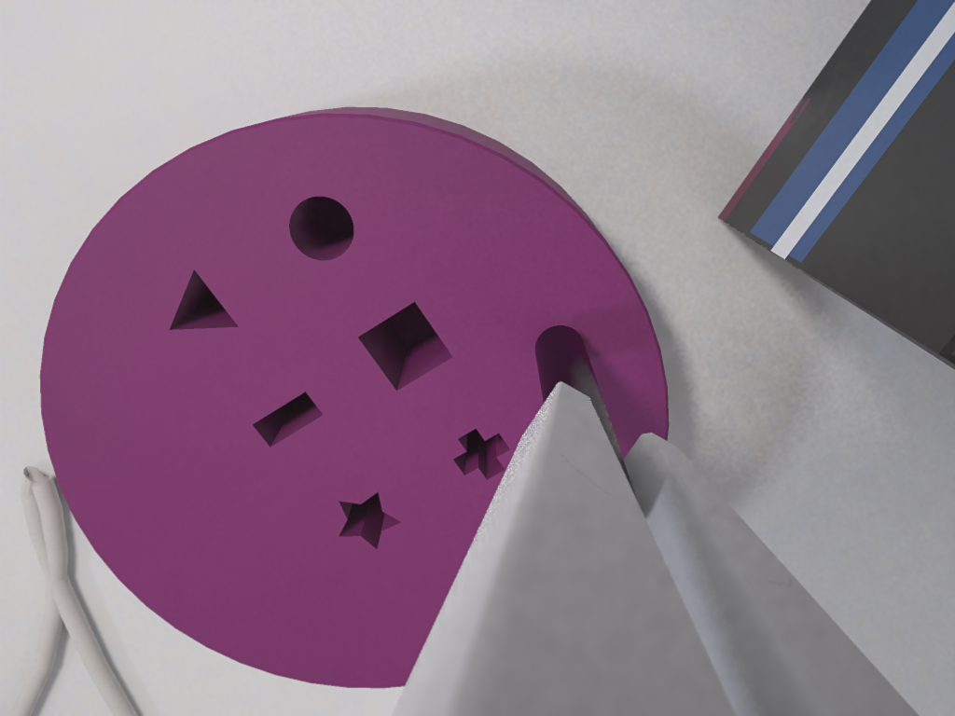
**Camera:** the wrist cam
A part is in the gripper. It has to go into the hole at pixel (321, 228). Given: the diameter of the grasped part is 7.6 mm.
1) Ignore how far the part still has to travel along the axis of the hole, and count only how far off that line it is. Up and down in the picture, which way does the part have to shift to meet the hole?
Up

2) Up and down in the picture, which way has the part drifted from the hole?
Down

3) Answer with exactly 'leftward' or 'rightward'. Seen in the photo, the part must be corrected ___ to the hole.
leftward

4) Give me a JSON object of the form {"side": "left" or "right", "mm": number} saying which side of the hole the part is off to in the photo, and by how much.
{"side": "right", "mm": 35.6}
